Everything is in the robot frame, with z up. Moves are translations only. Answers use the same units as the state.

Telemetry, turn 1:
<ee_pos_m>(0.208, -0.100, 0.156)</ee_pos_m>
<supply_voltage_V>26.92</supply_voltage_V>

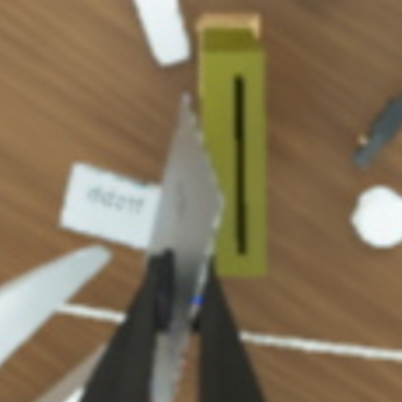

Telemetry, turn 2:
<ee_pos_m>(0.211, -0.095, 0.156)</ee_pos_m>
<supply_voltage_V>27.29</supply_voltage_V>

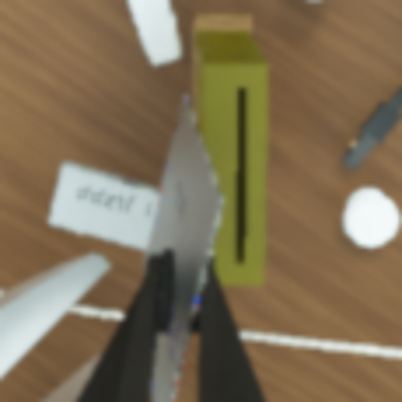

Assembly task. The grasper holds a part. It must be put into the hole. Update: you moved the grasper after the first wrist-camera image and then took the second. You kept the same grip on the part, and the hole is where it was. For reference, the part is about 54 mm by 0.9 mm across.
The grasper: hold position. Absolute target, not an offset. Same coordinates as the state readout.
(0.211, -0.095, 0.156)
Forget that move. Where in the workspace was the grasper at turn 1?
(0.208, -0.100, 0.156)
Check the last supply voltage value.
27.29 V
